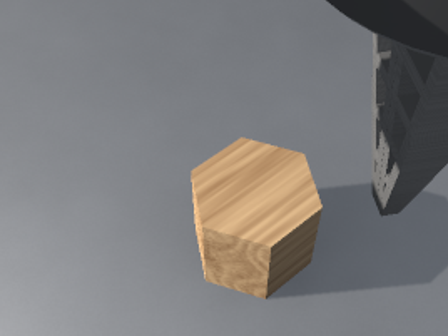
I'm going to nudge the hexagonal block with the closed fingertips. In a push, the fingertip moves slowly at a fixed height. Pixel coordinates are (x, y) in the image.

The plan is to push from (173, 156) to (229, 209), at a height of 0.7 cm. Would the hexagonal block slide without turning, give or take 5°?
Yes
